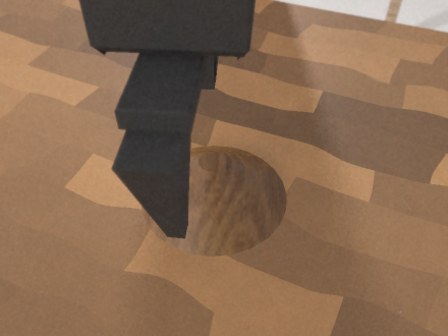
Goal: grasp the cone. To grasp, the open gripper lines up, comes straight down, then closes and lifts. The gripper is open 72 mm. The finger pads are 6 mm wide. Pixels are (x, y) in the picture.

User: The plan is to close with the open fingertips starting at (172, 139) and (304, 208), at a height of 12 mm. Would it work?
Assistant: No
